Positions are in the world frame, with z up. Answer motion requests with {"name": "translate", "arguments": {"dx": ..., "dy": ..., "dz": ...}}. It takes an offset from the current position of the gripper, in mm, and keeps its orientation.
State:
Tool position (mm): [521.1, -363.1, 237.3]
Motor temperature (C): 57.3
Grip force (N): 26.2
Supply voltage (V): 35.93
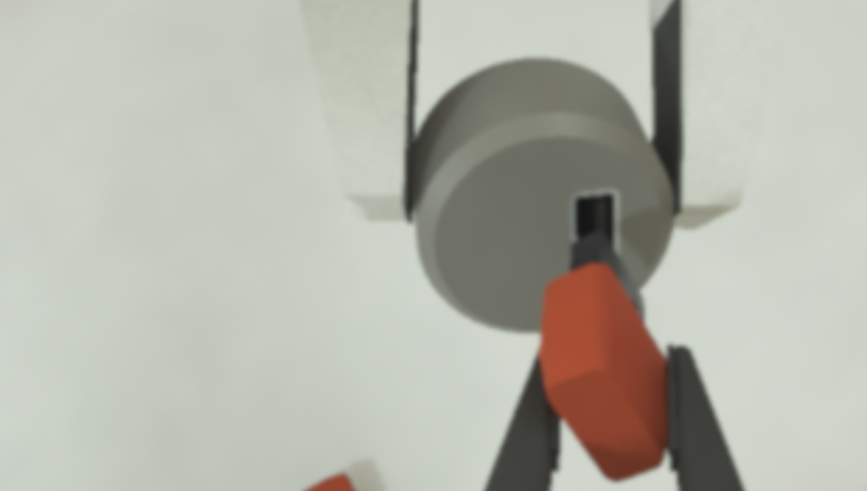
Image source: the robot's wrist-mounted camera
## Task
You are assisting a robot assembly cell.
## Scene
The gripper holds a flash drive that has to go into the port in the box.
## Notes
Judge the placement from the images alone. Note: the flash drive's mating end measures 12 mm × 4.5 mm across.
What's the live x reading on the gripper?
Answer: 521.1 mm
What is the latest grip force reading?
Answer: 26.2 N
